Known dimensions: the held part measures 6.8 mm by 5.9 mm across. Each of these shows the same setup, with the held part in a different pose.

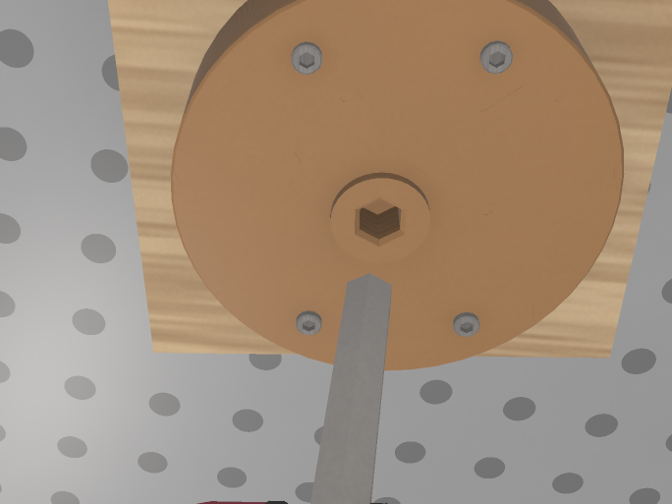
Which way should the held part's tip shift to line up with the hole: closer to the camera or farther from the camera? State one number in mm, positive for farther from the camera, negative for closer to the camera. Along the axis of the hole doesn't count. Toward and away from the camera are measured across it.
1.4
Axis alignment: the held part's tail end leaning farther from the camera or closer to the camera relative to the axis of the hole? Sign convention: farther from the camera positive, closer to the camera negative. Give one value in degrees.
-1
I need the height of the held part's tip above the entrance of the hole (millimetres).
19.9

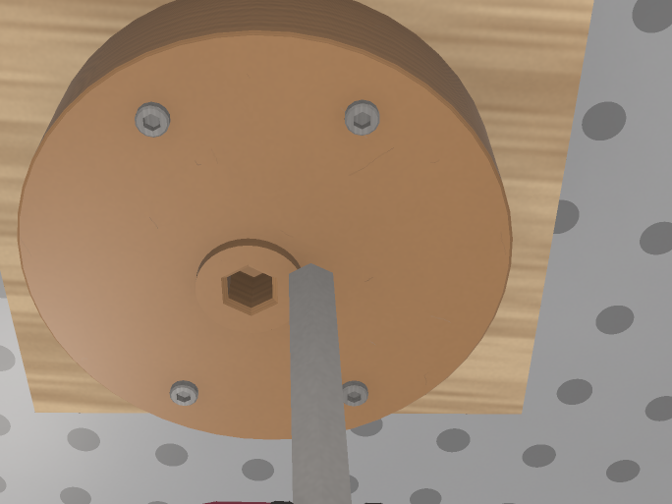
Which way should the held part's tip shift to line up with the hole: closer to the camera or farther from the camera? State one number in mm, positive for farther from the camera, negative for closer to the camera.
4.0
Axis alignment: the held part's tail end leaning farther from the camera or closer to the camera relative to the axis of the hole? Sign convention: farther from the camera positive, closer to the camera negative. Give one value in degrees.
1
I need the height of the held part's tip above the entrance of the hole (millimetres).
2.7

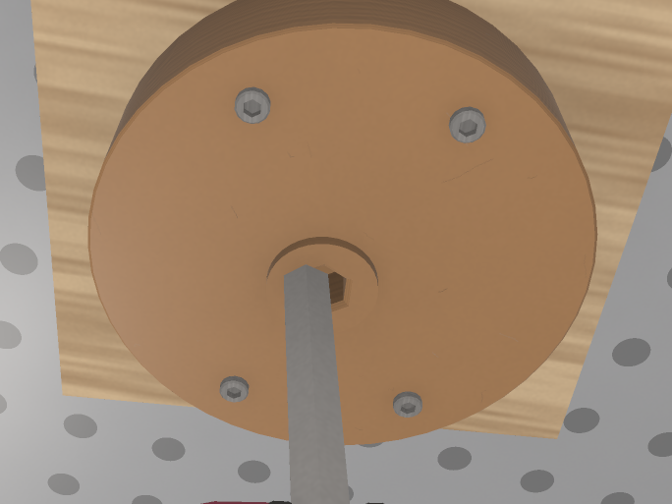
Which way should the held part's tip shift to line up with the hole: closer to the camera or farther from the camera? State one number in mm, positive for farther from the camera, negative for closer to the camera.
1.4
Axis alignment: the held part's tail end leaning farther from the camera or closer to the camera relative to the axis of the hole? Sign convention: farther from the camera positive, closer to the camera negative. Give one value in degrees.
1
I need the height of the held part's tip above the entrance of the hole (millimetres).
0.3

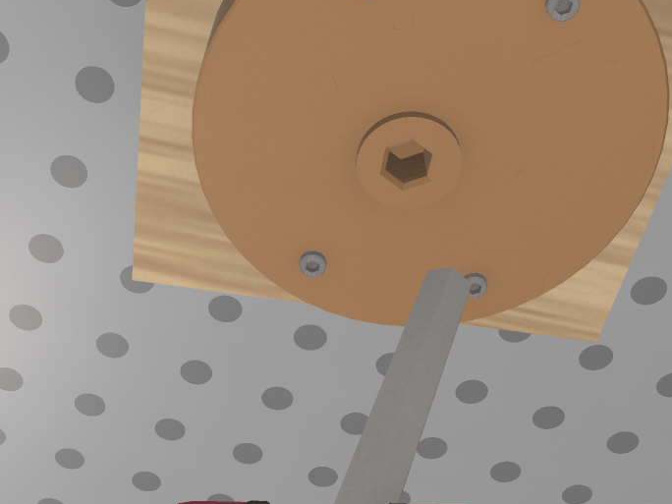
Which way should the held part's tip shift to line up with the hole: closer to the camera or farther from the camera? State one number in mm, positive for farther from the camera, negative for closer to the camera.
-7.0
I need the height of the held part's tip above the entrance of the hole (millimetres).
20.8

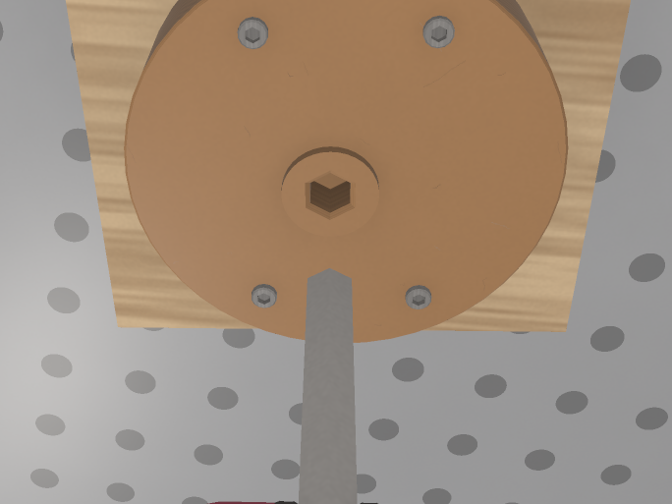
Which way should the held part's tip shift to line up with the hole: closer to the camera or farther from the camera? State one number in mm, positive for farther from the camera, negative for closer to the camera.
0.0
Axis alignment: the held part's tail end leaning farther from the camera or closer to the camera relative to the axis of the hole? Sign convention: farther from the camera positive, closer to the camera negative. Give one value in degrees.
0
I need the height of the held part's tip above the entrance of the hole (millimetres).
23.9

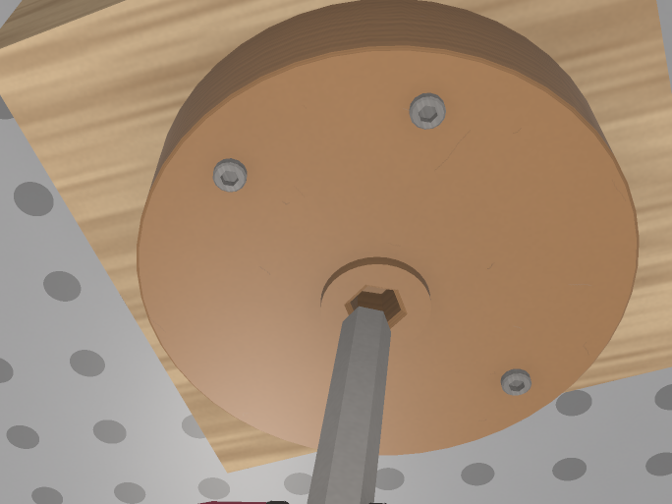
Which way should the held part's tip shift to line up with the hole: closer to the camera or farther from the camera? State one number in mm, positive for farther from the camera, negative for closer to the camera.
-1.4
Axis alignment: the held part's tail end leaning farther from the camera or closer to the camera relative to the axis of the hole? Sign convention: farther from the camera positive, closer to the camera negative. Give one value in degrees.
-9
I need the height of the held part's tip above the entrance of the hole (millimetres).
1.8

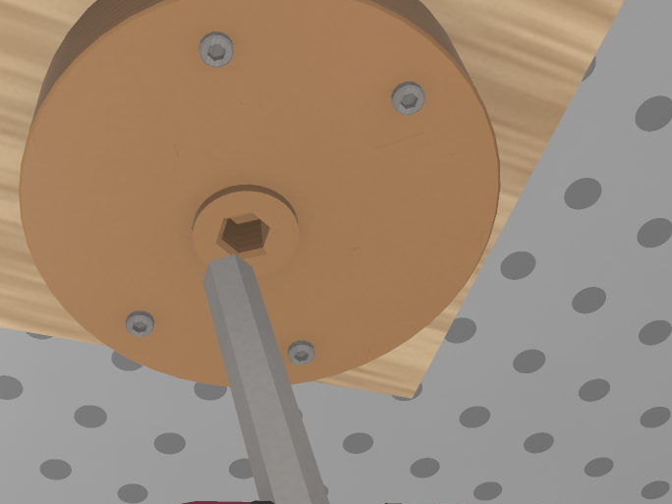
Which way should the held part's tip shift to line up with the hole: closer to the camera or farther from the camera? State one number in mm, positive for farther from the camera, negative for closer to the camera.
2.0
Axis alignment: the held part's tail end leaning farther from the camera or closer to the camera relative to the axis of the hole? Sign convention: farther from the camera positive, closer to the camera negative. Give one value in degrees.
3
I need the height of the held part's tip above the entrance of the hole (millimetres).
10.8

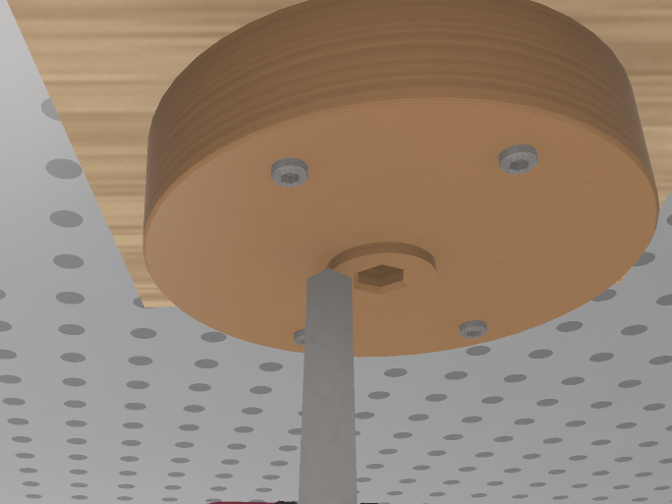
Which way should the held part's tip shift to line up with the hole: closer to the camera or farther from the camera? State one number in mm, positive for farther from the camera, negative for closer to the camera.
2.9
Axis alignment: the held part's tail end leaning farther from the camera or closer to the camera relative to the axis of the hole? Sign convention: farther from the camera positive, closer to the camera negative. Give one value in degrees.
-27
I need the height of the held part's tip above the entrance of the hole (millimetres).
2.0
